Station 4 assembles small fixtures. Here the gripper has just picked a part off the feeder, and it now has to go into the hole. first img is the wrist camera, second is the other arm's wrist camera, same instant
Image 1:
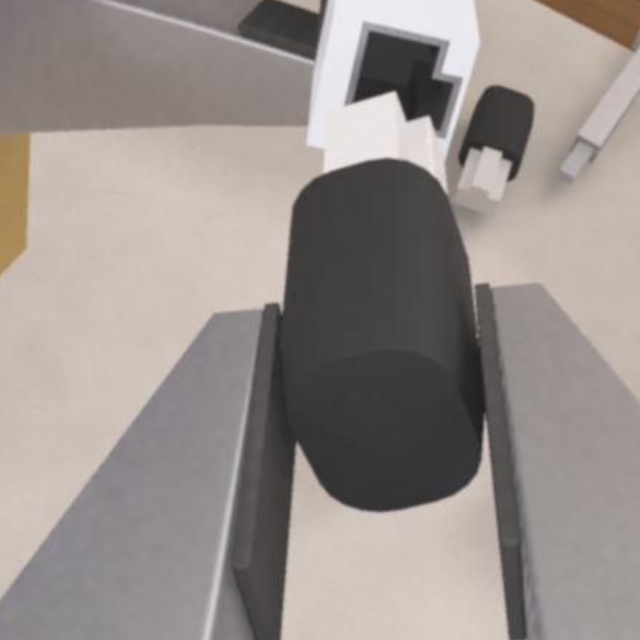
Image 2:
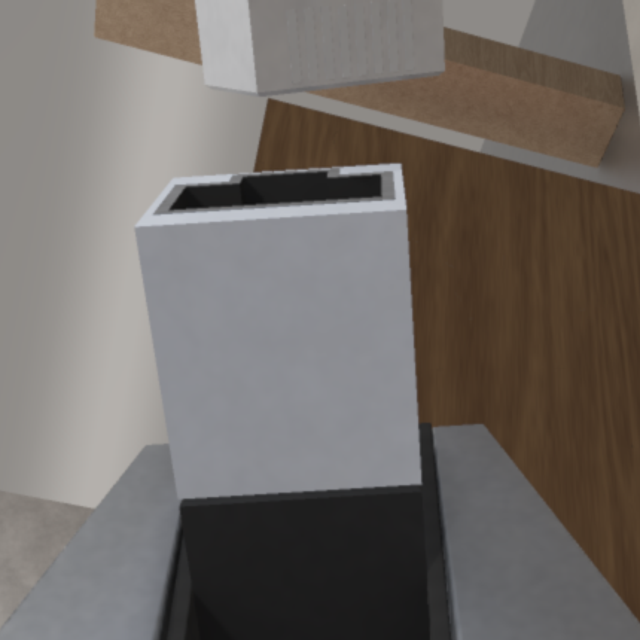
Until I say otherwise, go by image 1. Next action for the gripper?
Turn the part 31 degrees clockwise, as seen from its tail end. Shift the part 1 mm to the right and 3 mm nearer to the camera. Then push it straight in.

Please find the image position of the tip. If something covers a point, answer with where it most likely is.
(380, 153)

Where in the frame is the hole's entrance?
(390, 95)

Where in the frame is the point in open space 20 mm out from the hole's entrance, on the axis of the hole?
(392, 206)

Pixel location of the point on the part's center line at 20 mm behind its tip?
(383, 279)

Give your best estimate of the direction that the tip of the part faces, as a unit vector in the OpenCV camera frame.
[-0.04, -0.66, 0.75]

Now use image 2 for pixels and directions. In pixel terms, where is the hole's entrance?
(279, 192)

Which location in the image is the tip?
(325, 82)

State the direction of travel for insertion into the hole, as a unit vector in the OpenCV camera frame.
[0.06, 0.89, 0.46]

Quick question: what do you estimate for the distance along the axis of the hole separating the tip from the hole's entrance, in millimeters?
6 mm

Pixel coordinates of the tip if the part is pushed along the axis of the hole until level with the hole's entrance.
(334, 189)

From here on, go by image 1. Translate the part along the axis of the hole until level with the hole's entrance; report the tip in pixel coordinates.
(380, 123)

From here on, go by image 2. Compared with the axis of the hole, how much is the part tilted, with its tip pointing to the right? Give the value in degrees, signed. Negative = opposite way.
0

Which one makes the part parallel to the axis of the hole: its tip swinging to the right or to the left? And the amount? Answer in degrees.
0 degrees
